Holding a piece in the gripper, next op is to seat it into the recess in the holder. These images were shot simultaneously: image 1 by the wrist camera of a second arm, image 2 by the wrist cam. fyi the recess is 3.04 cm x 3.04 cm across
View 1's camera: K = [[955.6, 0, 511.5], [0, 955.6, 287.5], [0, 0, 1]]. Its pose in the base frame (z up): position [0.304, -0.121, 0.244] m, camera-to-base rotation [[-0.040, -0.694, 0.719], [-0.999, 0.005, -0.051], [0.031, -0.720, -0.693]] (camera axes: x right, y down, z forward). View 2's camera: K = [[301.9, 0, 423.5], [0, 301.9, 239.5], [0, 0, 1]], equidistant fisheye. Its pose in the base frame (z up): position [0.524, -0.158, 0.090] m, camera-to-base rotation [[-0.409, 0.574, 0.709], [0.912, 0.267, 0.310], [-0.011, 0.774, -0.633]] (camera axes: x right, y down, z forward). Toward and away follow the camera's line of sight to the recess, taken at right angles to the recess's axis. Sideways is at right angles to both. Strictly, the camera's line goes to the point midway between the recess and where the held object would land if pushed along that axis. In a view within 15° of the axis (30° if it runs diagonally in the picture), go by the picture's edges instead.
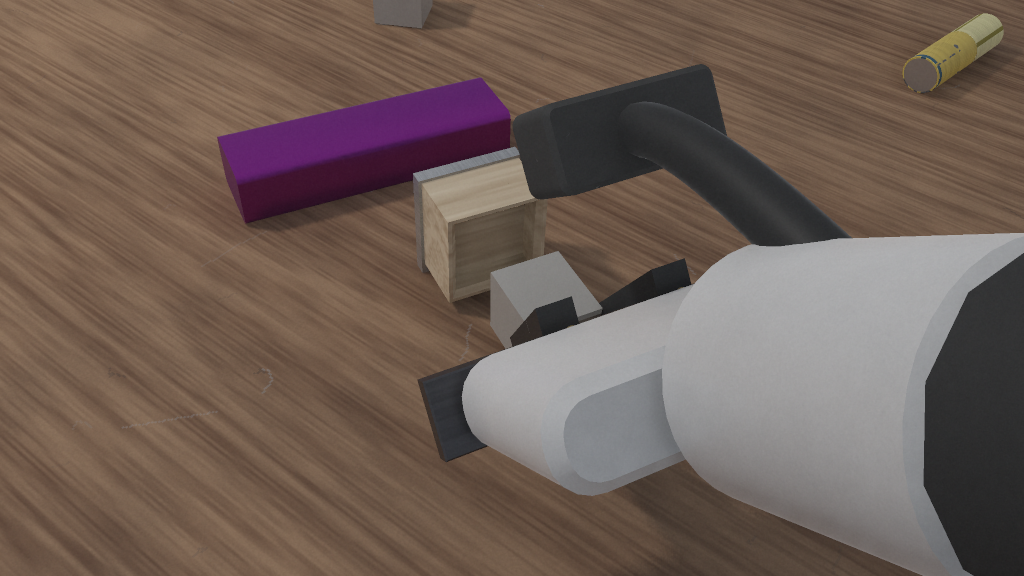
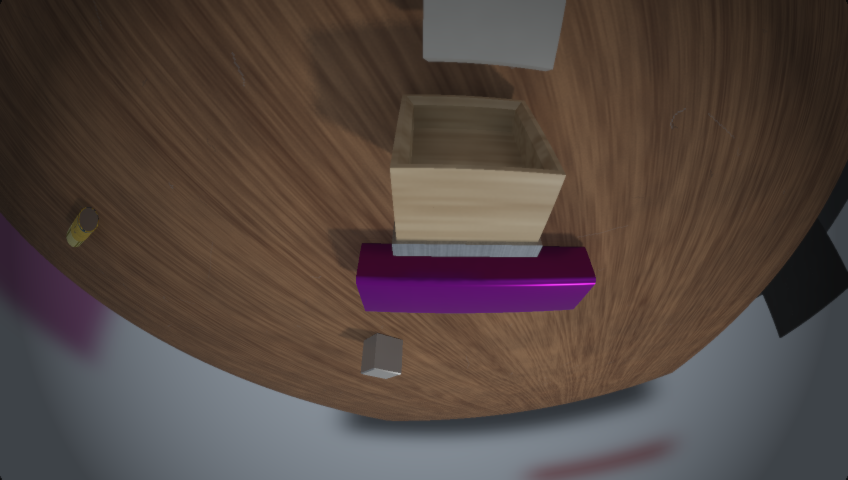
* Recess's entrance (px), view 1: [497, 249]
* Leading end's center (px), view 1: [522, 286]
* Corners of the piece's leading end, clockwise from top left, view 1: [492, 271], [554, 252], [550, 300], [491, 320]
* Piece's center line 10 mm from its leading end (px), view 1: [536, 306]
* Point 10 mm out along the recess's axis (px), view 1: [510, 267]
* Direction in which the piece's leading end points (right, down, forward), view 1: [-0.44, -0.63, 0.64]
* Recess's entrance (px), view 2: [472, 124]
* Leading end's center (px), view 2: [479, 49]
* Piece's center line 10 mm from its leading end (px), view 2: [483, 6]
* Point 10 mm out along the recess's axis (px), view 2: [476, 88]
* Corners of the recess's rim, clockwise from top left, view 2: [413, 98], [516, 104], [547, 164], [407, 158]
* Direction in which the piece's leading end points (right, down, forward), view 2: [-0.01, 0.63, 0.77]
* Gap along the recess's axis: 19 mm
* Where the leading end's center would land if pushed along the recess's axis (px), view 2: [472, 123]
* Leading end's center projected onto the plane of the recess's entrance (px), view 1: [497, 251]
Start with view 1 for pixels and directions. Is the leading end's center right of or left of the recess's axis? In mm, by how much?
0 mm
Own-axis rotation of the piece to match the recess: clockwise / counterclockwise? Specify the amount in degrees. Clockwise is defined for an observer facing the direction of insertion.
Clockwise, 1°
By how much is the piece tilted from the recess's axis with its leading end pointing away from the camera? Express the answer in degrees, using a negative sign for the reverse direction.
0
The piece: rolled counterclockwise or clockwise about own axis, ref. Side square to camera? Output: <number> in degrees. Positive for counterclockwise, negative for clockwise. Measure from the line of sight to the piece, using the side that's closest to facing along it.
-26
